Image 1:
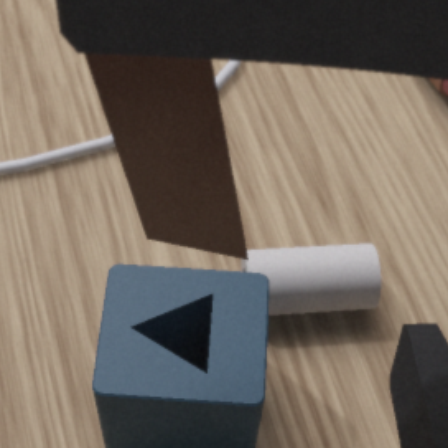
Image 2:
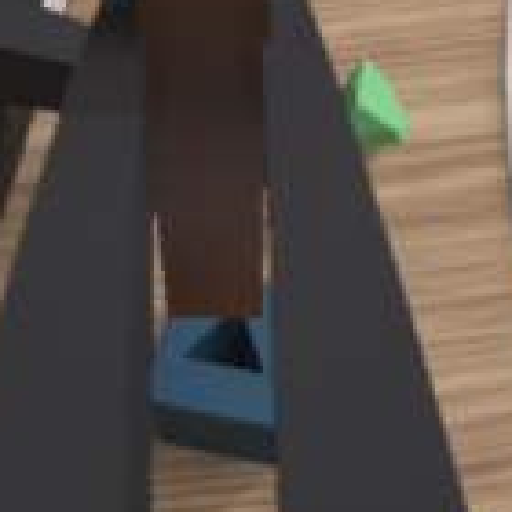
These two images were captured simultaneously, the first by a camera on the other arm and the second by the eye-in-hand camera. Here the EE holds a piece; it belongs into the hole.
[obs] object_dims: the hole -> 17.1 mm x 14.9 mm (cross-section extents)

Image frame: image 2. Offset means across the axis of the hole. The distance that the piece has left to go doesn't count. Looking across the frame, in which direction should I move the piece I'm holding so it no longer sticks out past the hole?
To the right.

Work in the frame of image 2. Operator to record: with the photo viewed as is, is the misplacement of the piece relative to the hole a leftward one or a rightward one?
Leftward

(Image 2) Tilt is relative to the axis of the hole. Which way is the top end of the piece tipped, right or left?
It's tipped right.

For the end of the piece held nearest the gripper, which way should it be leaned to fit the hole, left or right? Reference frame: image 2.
left

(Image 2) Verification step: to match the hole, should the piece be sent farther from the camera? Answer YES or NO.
YES

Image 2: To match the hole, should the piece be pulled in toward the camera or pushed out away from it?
Pushed out

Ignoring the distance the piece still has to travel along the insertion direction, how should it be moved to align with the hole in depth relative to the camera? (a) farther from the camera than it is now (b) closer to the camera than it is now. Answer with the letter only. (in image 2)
a

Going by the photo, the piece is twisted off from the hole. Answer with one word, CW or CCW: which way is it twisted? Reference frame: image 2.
CCW

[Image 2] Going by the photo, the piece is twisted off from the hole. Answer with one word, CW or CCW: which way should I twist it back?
CW

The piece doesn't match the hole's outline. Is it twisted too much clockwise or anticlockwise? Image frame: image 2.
anticlockwise

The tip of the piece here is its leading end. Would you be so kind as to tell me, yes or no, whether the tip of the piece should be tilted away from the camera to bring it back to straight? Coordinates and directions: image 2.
Yes
